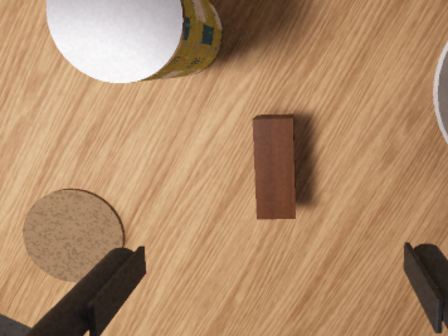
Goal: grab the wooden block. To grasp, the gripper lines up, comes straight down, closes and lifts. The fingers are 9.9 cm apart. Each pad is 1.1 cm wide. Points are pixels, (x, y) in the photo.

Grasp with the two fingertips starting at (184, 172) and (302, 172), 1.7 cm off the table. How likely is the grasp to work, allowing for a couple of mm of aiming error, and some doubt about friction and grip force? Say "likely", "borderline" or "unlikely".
likely
